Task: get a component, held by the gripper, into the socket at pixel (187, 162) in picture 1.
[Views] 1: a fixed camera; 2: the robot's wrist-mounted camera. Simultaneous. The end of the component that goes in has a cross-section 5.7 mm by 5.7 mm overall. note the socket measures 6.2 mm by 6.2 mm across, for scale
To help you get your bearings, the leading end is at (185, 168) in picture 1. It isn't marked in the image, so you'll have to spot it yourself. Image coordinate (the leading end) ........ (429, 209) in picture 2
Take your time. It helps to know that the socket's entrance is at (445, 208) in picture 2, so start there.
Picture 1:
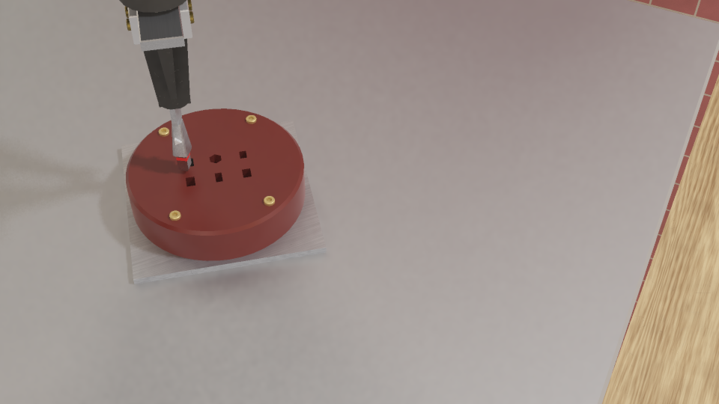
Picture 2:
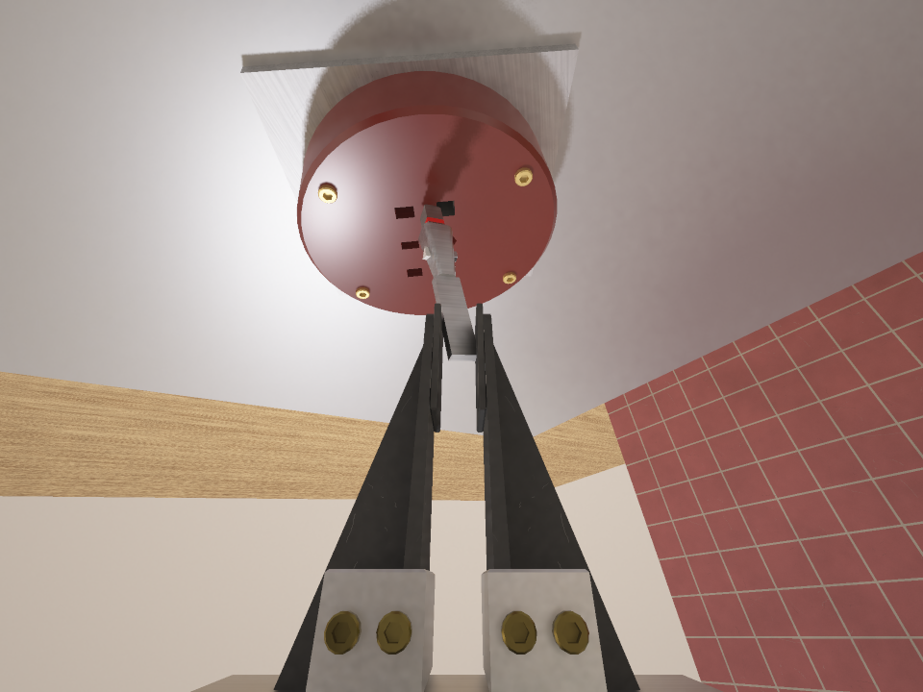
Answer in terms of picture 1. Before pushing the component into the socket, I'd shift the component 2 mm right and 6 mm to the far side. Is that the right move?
No. Tilt the component's back end 4° to the near side, pivoting on its leading end. Twist it 21° counterclockwise, as seen from its back end. Then make that move, and slide it straight in.
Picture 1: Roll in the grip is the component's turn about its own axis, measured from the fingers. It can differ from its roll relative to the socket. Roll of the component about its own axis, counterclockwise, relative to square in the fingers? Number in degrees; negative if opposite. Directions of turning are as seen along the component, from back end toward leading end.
-20
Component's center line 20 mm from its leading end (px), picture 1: (180, 140)
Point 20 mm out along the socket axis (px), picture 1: (183, 136)
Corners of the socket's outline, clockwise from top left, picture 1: (181, 159), (192, 158), (194, 166), (182, 167)
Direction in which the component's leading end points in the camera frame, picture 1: [0.01, 0.73, 0.69]
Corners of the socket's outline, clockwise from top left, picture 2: (436, 202), (454, 200), (454, 215), (437, 217)
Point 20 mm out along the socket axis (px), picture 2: (451, 249)
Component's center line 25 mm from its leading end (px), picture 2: (441, 261)
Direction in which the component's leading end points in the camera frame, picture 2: [-0.20, -0.83, 0.52]
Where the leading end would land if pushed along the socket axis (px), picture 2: (428, 206)
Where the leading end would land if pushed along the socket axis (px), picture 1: (185, 170)
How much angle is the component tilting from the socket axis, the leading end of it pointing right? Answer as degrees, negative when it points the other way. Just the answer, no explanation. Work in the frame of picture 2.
-4
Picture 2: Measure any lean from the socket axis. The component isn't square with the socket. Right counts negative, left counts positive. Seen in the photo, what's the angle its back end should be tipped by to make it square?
4°
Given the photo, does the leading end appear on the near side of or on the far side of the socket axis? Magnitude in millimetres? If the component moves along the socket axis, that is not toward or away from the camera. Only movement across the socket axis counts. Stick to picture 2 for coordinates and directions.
2 mm to the near side
